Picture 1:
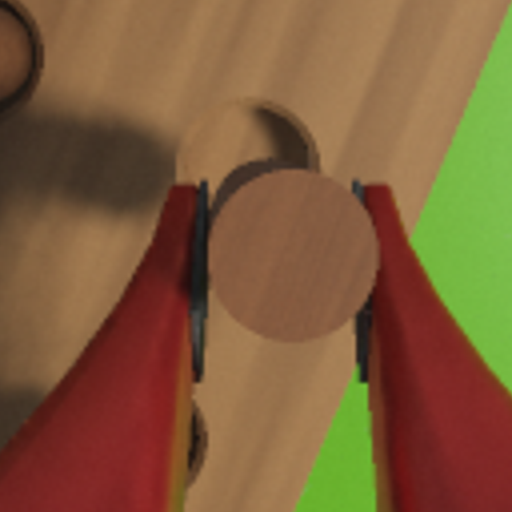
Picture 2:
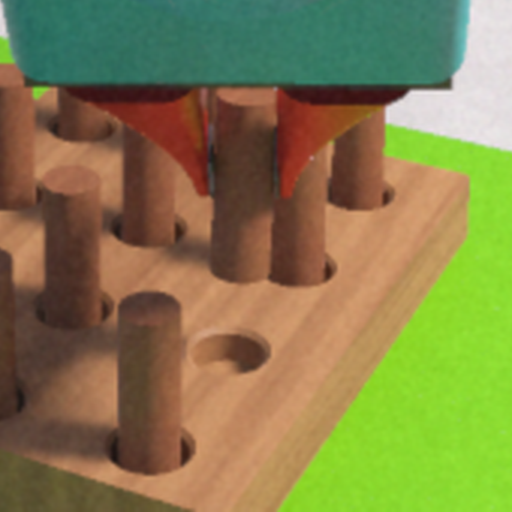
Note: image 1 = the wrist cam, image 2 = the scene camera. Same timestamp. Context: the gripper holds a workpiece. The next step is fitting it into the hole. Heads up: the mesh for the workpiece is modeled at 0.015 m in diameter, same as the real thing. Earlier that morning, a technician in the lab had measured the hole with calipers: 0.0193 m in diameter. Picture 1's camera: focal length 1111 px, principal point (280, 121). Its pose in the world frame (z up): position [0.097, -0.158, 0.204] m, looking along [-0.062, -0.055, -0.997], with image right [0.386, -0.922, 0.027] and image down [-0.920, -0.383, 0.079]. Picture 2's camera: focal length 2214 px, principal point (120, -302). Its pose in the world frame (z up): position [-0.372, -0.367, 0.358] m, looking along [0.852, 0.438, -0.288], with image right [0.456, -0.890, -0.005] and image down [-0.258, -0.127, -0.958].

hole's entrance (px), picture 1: (248, 170)
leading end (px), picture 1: (268, 216)
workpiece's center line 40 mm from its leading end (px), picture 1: (288, 247)
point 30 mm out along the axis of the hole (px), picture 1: (247, 200)
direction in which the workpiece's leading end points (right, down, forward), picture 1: [-0.06, 0.01, 1.00]
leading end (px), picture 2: (239, 270)
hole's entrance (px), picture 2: (228, 350)
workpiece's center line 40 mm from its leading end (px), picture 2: (246, 119)
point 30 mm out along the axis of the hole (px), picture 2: (229, 245)
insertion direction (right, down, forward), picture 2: [0.00, 0.96, 0.29]
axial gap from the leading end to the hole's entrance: 24.8 mm
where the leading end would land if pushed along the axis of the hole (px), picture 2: (238, 356)
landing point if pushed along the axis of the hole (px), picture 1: (265, 189)

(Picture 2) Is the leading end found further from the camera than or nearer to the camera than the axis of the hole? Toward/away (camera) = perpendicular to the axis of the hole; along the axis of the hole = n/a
nearer

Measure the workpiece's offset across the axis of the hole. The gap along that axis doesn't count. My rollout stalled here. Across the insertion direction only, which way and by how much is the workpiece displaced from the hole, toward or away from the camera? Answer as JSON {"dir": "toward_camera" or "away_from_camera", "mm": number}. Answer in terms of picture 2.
{"dir": "toward_camera", "mm": 2.9}

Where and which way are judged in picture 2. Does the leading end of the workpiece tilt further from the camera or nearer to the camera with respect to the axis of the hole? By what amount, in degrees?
nearer, 5 degrees

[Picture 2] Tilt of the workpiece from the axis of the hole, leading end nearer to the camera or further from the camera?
nearer
